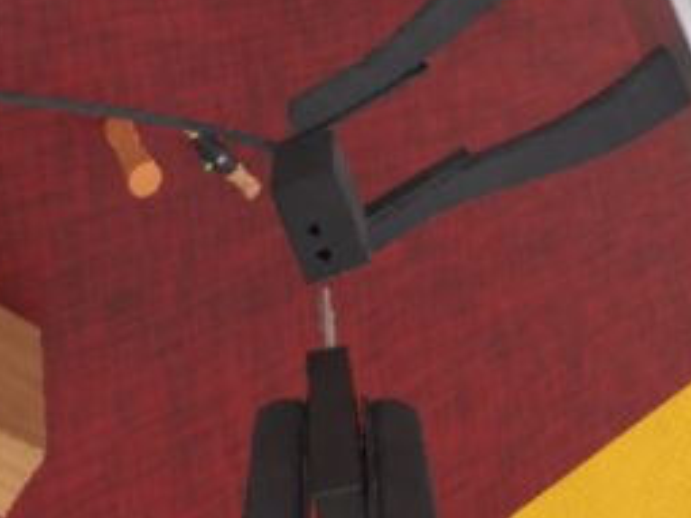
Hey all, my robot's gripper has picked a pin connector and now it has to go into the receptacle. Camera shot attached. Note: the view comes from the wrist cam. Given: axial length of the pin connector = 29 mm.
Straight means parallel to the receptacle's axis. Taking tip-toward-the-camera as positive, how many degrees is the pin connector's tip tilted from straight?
10 degrees
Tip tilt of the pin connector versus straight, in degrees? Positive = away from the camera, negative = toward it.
-10°
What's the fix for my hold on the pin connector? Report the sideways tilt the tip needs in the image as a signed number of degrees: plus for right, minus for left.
3°
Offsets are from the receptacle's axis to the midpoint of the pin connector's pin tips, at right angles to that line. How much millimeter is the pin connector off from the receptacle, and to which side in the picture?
0.9 mm to the right
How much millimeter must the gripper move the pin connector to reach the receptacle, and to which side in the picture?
0.9 mm to the left
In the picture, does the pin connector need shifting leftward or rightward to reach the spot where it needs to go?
It needs shifting leftward.
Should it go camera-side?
Yes.
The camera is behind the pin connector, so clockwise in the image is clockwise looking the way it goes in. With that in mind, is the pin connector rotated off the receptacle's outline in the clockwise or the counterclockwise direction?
It's rotated off in the clockwise direction.
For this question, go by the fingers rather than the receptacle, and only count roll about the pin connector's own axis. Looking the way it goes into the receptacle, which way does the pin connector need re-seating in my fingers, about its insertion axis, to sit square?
Clockwise
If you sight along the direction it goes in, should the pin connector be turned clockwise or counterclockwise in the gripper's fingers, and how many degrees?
Clockwise, 9 degrees
